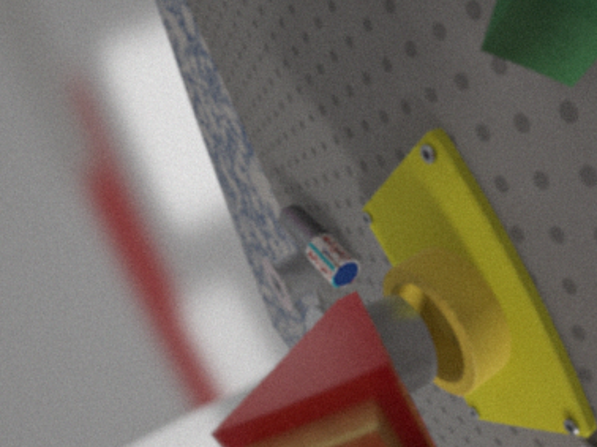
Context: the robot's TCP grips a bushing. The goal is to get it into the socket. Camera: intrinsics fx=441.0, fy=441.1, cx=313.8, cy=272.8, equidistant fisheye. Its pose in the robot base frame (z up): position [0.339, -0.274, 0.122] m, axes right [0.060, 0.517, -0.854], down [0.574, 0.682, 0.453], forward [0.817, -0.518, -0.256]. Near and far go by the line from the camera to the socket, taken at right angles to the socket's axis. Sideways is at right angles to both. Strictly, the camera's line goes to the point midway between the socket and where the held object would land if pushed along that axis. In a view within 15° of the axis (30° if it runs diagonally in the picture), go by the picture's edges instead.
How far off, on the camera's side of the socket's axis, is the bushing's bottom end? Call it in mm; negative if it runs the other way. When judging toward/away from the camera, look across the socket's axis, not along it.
1.0

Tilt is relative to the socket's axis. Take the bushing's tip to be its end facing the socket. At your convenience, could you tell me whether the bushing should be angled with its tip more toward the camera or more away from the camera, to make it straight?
Toward

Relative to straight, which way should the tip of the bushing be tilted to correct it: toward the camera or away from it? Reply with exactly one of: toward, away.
toward

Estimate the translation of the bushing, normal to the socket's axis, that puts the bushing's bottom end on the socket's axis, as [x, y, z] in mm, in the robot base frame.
[1.4, 1.2, 0.0]

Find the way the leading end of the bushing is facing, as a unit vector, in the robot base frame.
[0.10, 0.10, -0.99]

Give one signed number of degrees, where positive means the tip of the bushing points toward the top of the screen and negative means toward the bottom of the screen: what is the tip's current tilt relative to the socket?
-7

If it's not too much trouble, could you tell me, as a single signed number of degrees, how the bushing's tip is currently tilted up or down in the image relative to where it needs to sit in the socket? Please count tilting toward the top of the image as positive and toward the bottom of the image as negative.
-7°

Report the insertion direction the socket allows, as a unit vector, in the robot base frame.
[0.00, 0.00, -1.00]

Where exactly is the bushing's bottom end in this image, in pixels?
[407, 340]

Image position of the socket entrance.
[425, 334]

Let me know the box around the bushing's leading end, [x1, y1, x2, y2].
[382, 294, 437, 384]

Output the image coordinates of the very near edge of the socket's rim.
[445, 321]

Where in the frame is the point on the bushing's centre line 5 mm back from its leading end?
[395, 345]

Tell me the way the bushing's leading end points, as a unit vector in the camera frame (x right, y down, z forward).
[0.90, -0.33, 0.28]

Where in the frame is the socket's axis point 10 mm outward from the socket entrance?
[403, 348]

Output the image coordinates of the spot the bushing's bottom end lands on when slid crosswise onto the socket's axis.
[409, 344]

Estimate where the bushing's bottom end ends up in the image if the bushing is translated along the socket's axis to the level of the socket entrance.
[424, 329]
